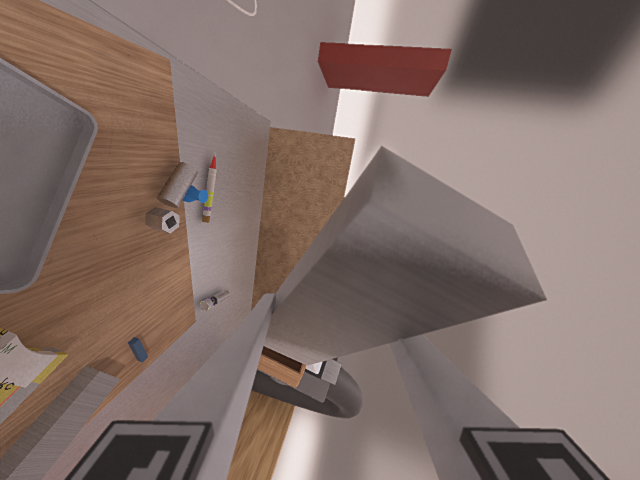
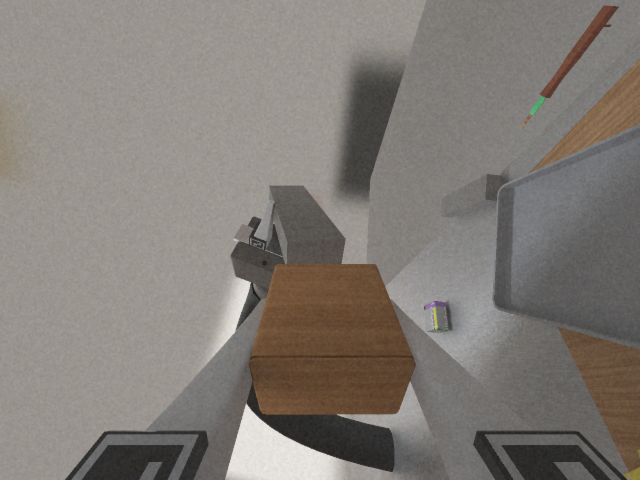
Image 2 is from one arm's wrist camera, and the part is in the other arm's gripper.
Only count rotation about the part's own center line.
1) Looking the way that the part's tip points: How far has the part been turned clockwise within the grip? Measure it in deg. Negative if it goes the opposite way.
+17
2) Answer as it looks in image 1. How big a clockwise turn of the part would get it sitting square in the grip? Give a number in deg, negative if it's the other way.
-17
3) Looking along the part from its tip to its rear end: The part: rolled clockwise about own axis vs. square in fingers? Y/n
no
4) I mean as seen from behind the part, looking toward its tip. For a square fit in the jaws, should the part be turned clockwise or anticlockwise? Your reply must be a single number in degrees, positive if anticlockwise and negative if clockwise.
+17
